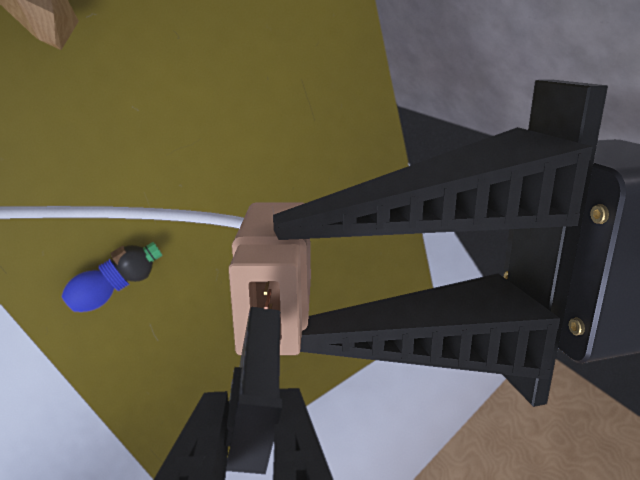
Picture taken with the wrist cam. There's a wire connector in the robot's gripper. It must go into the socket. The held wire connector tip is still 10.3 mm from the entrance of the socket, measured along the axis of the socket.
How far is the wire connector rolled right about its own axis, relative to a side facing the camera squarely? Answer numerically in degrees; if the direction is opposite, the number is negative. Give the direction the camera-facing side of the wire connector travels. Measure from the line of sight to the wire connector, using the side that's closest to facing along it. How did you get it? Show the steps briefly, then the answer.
Across its leading end, its midline runs from [244, 333] to [275, 337]
Square to the camera, that would run from [244, 335] to [275, 336]
So it's rolled about 6° right
So: 6
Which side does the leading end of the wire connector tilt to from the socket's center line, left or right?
left
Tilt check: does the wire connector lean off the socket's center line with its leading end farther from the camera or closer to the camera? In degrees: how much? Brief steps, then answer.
If it were straight, the wire connector would be seen about 33° from end-on
It's seen about 40° from end-on
Its back end leans 40 - 33 = 7° farther from the camera, so its leading end points closer to the camera
So: 7° closer
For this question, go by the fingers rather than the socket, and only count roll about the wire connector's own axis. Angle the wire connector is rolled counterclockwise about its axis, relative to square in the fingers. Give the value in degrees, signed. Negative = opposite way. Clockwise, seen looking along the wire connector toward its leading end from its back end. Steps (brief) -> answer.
Across its leading end, its midline runs from [244, 333] to [275, 337]
Square in the fingers, that would run from [244, 336] to [275, 335]
So it's rolled about 12° clockwise
So: -12
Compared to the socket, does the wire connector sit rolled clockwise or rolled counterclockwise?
clockwise
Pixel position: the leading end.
[260, 335]
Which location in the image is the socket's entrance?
[265, 311]
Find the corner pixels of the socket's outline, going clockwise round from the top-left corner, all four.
[248, 281], [279, 281], [282, 340], [252, 340]
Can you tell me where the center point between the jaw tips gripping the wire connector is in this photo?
[253, 404]
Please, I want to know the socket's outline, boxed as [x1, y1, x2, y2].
[248, 281, 282, 340]
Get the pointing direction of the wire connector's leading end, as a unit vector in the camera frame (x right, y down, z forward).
[-0.06, -0.49, 0.87]
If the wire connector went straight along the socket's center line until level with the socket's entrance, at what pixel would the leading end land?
[265, 312]
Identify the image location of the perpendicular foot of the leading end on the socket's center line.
[260, 335]
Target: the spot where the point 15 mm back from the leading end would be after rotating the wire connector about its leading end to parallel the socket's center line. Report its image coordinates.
[250, 378]
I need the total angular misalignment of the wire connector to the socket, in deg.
8
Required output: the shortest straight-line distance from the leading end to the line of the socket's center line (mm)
0.2
